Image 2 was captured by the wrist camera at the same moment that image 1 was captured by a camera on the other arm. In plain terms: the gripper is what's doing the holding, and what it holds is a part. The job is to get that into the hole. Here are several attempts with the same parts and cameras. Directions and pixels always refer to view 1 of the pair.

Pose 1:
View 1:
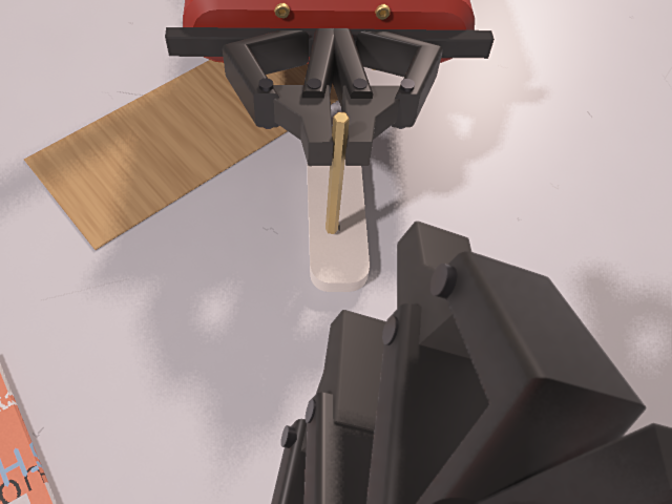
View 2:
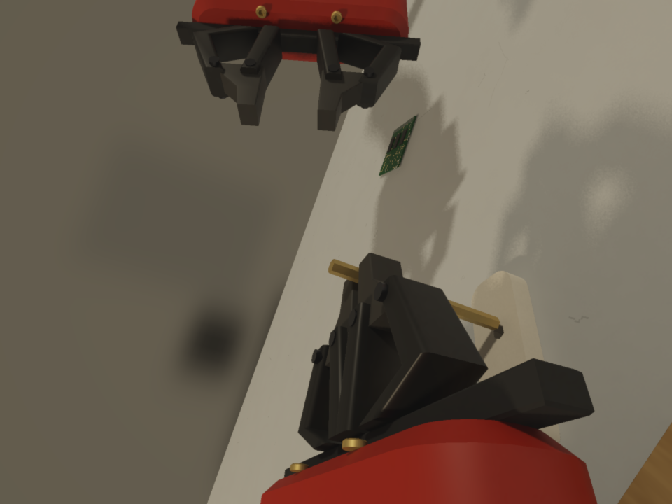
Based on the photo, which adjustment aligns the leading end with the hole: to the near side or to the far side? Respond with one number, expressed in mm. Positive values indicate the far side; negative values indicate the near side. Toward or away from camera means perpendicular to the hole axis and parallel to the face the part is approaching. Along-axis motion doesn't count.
2.1
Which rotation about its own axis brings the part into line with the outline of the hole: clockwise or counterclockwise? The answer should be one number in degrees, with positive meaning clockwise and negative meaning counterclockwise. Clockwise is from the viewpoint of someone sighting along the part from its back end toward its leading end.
20
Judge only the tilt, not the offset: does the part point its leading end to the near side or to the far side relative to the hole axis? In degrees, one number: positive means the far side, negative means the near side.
0
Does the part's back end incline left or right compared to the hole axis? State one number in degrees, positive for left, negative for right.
0
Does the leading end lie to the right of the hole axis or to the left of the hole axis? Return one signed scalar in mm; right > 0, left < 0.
-0.9
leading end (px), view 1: [331, 229]
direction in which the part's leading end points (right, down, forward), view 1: [-0.05, 0.50, 0.87]

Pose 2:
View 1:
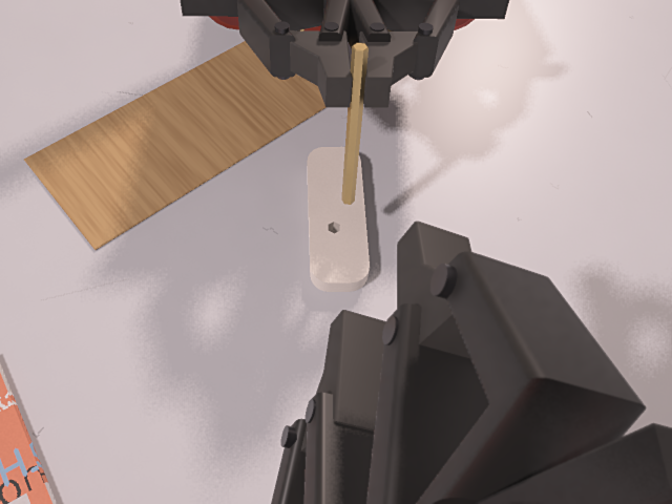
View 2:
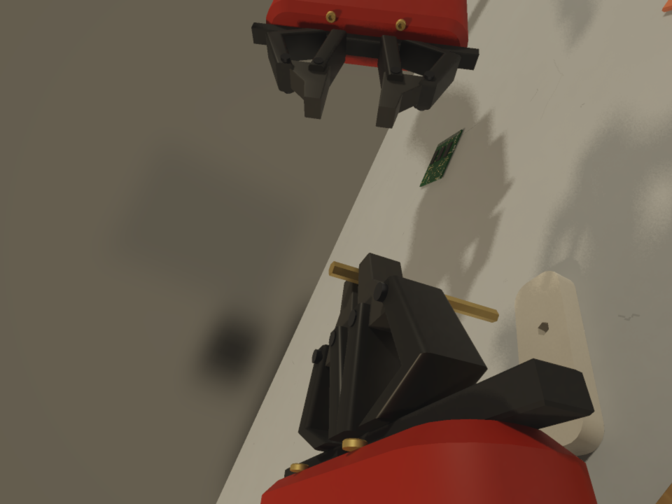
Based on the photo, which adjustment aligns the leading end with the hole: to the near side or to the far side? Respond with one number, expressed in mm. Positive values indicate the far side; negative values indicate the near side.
-1.3
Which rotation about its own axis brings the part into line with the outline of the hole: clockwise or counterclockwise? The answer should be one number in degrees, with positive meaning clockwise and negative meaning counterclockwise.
18
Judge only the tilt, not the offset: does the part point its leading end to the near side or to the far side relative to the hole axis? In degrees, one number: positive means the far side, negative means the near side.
-10
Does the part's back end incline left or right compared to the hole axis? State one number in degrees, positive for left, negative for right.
2
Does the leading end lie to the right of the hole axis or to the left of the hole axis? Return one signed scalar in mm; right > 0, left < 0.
4.0
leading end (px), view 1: [348, 200]
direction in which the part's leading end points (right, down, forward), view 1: [-0.04, 0.64, 0.76]

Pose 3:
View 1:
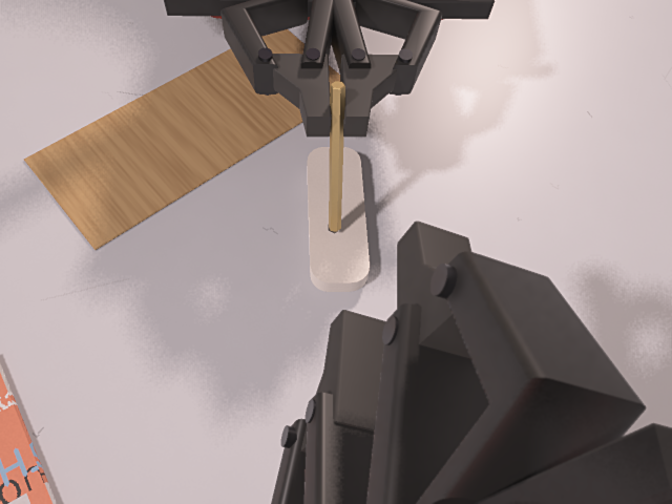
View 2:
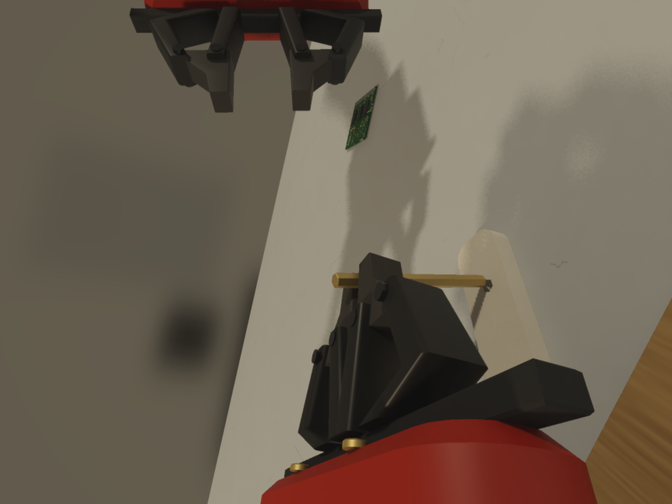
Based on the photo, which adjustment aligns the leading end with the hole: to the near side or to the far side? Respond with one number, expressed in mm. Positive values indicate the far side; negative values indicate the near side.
1.5
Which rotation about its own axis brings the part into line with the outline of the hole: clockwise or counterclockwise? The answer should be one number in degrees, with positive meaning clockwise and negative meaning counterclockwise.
17
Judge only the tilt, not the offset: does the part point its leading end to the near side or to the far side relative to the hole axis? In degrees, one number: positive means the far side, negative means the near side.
-12
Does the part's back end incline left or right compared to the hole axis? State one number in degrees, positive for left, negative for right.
3
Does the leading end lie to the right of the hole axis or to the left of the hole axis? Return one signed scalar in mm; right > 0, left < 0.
0.3
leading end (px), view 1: [334, 227]
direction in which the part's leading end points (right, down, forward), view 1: [-0.02, 0.67, 0.74]

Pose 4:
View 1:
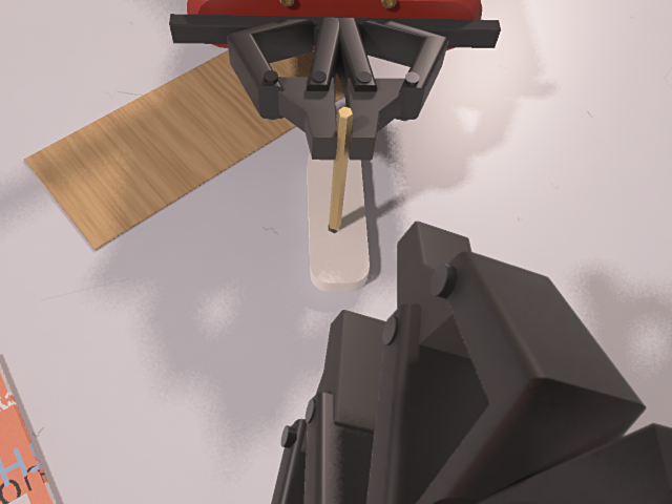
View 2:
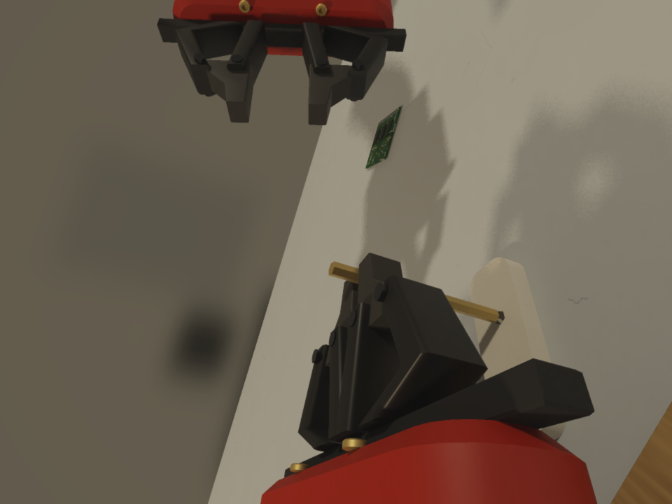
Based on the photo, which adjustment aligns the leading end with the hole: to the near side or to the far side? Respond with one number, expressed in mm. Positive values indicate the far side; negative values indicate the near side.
0.0
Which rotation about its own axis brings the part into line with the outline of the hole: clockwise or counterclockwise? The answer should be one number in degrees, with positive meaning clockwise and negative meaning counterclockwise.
10
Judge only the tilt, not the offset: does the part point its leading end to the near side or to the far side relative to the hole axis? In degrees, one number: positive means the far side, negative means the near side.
0
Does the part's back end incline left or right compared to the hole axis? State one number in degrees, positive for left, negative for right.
0
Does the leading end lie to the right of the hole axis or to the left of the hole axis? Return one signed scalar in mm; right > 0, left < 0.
0.1
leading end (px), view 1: [334, 224]
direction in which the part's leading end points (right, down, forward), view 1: [-0.05, 0.50, 0.87]

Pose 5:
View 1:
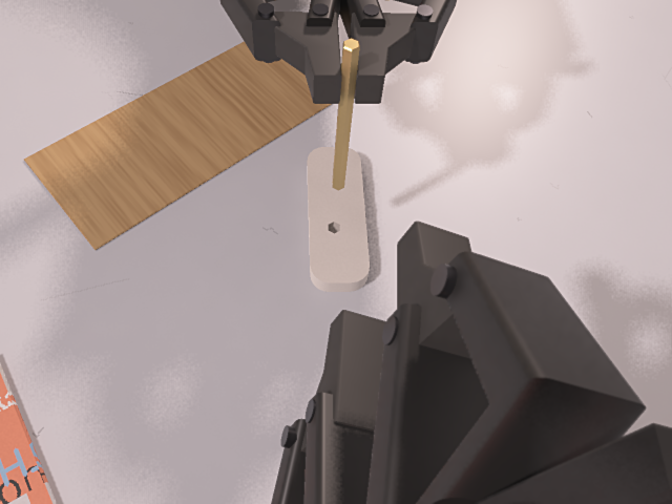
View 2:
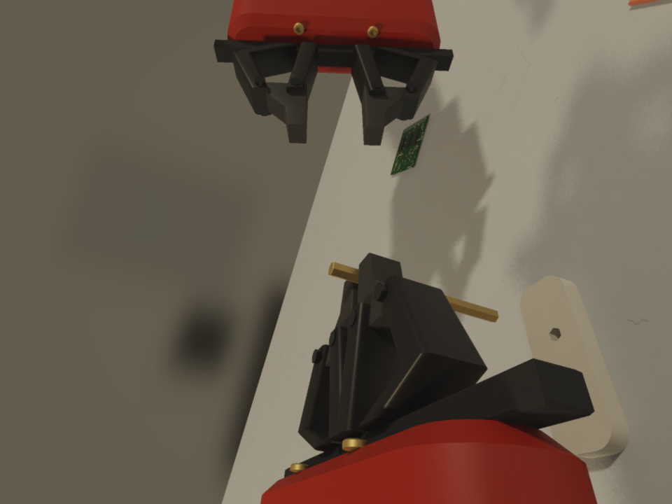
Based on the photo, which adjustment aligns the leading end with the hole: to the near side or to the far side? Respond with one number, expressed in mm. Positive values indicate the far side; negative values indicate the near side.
0.0
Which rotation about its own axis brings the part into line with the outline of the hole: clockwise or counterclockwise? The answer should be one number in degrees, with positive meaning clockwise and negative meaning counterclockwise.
0
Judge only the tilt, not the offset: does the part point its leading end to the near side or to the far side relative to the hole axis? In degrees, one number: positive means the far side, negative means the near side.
0
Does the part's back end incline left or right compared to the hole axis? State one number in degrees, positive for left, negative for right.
0
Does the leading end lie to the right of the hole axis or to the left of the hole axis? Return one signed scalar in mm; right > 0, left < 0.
0.0
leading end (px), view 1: [338, 185]
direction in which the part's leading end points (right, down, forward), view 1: [-0.05, 0.50, 0.87]
